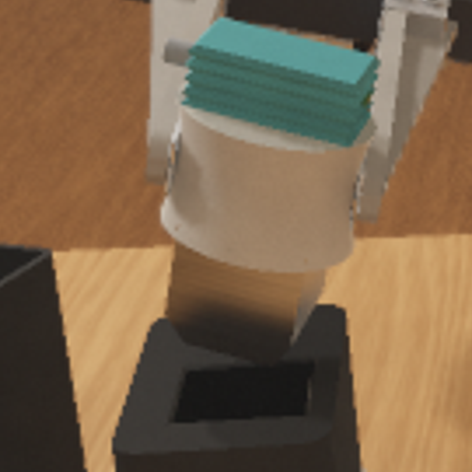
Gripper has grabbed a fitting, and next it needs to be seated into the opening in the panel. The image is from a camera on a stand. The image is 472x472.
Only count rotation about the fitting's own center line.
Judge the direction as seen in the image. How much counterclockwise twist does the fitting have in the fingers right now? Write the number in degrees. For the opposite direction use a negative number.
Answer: -10
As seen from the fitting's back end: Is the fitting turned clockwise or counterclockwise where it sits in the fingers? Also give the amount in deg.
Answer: 10° clockwise
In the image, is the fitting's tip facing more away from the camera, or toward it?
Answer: Away
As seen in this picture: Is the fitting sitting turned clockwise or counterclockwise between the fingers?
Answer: Clockwise
